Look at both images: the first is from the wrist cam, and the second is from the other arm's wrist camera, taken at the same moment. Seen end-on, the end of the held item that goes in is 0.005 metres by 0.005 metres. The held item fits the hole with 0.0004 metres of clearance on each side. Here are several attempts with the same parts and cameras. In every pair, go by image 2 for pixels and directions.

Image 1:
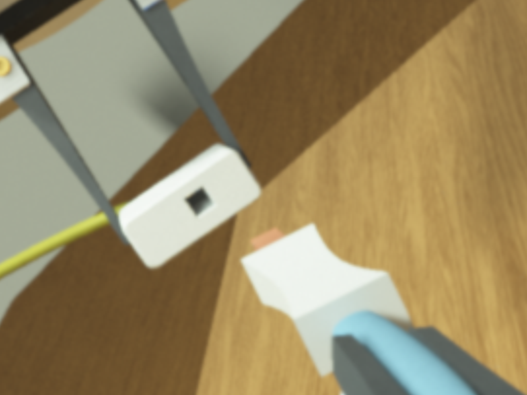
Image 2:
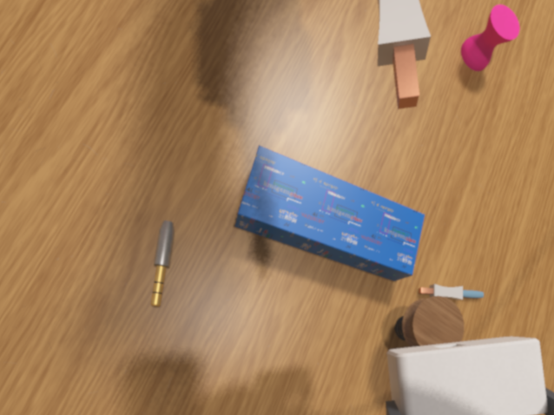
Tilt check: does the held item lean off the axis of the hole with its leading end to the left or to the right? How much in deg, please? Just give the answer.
0°

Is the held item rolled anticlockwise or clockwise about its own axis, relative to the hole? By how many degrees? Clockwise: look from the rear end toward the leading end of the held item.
8° clockwise

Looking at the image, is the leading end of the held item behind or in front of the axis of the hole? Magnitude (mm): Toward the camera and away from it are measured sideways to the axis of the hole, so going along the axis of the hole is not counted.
1 mm in front

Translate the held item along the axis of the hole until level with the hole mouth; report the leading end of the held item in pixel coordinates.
(435, 347)

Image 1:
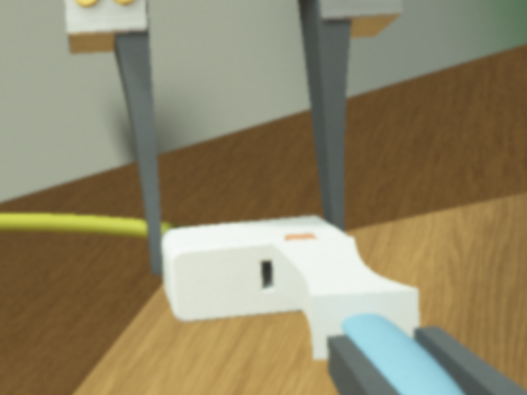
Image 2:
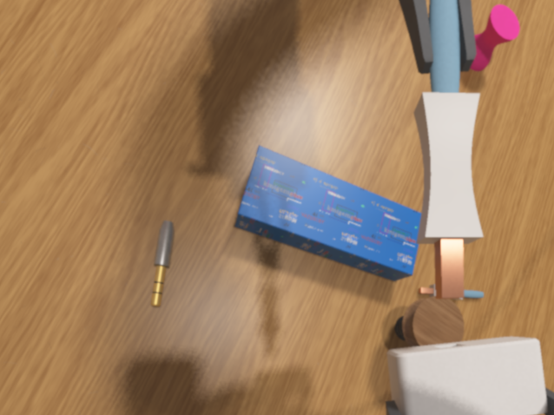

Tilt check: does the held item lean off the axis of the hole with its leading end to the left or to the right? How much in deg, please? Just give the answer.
5° left

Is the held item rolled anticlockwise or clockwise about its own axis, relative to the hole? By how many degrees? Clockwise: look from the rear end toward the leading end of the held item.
1° clockwise

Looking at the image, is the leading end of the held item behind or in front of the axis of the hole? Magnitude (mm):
8 mm in front

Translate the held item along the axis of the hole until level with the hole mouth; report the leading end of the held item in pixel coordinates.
(455, 348)
